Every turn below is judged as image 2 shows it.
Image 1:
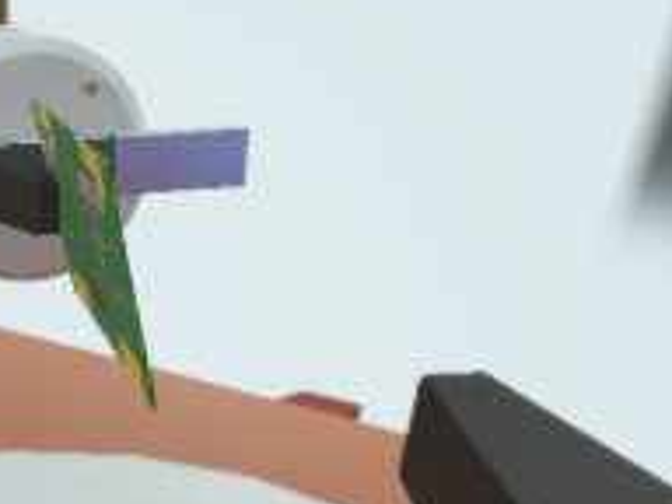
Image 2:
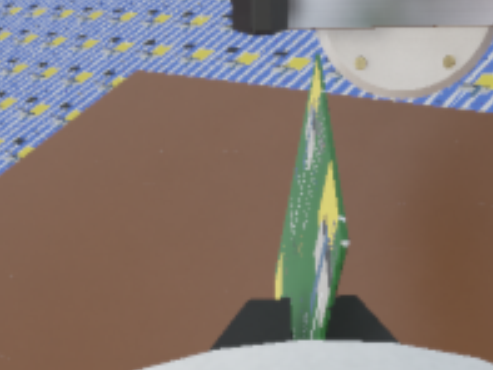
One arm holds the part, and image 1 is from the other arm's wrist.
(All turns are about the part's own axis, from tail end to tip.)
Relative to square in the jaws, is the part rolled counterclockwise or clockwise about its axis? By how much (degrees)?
12.3 deg clockwise

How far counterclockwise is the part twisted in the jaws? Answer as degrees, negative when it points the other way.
-12.3
